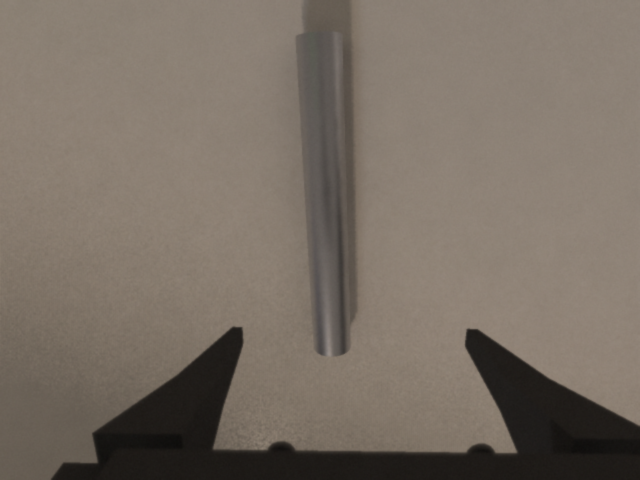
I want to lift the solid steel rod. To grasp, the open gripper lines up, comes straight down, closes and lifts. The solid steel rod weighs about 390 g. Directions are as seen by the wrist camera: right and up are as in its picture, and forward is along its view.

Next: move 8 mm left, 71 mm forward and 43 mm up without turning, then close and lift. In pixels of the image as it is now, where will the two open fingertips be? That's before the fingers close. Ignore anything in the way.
[254, 215] and [398, 216]

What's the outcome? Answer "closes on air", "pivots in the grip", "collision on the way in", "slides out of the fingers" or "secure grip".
secure grip

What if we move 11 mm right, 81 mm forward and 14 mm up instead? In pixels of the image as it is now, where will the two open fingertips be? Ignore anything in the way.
[293, 272] and [430, 273]

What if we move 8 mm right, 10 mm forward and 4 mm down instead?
[270, 340] and [477, 342]

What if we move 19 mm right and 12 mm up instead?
[301, 297] and [524, 299]

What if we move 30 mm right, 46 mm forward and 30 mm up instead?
[331, 241] and [495, 242]

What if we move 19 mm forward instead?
[252, 322] and [446, 324]

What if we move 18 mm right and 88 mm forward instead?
[307, 296] and [440, 297]

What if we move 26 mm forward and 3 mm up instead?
[255, 311] and [441, 312]
